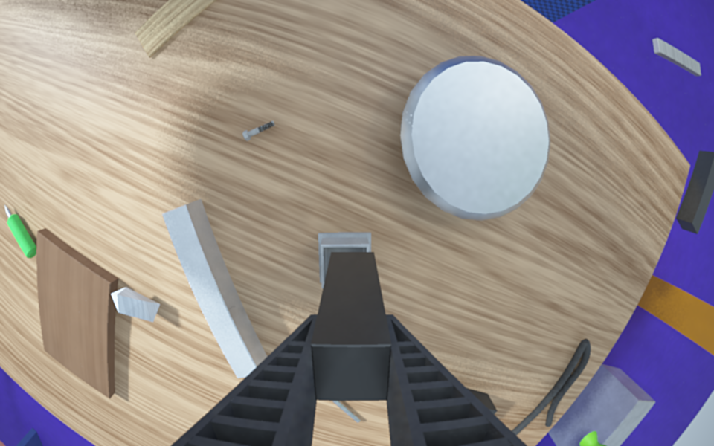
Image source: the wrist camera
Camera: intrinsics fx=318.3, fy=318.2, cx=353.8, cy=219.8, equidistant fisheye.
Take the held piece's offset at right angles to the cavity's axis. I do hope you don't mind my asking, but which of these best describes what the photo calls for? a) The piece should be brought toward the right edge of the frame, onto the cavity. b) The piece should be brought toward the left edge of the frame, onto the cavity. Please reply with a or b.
b

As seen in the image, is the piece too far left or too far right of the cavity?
Too far right

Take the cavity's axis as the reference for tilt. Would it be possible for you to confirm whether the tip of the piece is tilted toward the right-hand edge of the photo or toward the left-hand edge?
It is tilted toward the right-hand edge.
